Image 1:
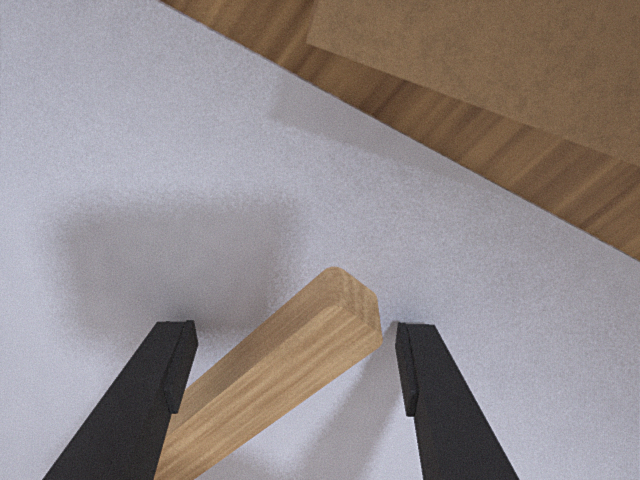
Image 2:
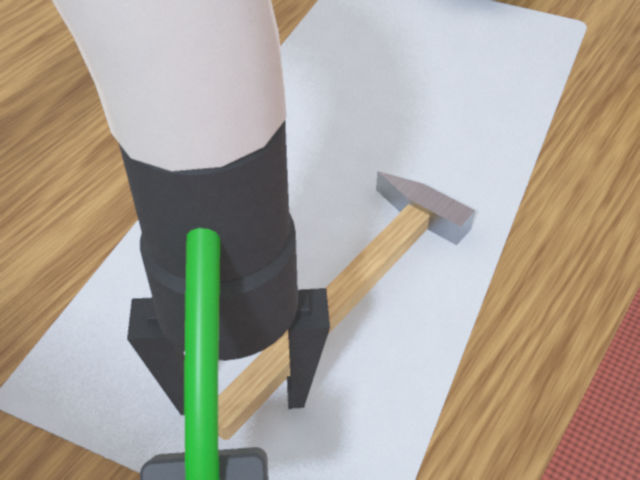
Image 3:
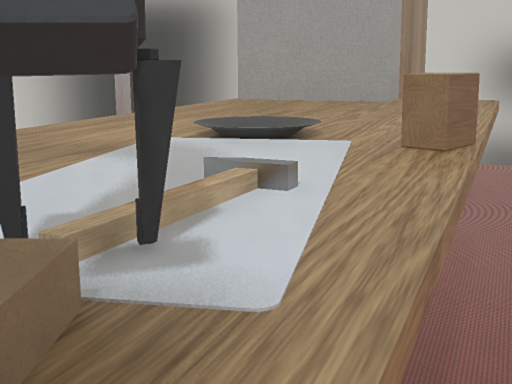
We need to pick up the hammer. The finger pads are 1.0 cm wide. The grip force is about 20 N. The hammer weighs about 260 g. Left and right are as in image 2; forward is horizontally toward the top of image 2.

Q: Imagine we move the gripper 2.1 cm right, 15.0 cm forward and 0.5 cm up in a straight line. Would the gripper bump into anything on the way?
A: Yes
